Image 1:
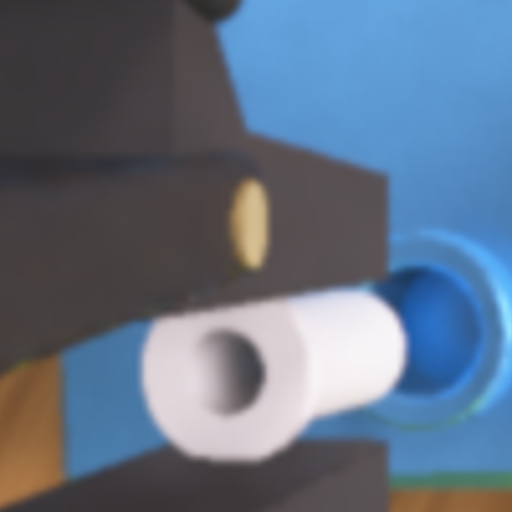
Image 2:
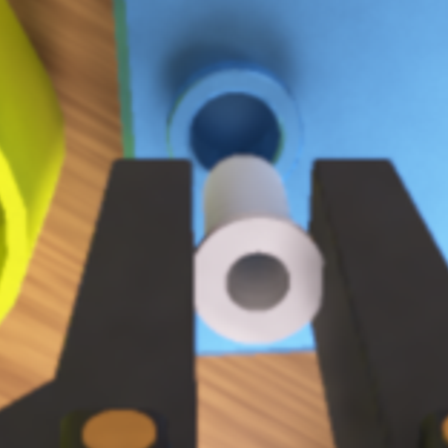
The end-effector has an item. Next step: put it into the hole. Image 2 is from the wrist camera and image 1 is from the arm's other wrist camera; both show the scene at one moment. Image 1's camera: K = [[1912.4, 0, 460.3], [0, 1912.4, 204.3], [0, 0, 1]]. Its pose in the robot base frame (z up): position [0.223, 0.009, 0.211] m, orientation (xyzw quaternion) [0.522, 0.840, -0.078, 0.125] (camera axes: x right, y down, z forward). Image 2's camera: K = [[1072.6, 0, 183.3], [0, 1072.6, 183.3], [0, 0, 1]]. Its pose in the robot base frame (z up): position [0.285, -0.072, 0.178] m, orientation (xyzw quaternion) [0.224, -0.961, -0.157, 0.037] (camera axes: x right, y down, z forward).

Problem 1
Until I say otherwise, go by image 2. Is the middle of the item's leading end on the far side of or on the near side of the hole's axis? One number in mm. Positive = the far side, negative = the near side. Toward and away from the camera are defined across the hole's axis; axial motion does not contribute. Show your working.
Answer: Image 2: tip at (243, 194), hole at (235, 137)
Image 1: tip at (348, 347), hole at (415, 332)
Let g be the gap along the axis, d the offset away from image 2's camera, and s the offset to the right in image 2
s ≈ -0.2 mm
In image 2 it looks 7.0 mm out along the axis: 0.28 g + 0.96 d = 7.0
In image 1 it looks 5.9 mm out along the axis: 0.32 g - 0.95 d - 0.04 s = 5.9
Solving: g = 21.5 mm, d = 1.0 mm
So: 1.0
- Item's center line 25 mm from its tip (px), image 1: (231, 371)
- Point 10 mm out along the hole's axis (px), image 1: (381, 339)
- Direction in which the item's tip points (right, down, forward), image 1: [0.29, 0.00, 0.96]
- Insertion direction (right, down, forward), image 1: [0.29, 0.00, 0.96]
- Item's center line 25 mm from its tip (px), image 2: (257, 278)
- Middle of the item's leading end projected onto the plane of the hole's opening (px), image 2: (235, 144)
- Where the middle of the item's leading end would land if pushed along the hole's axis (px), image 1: (425, 332)
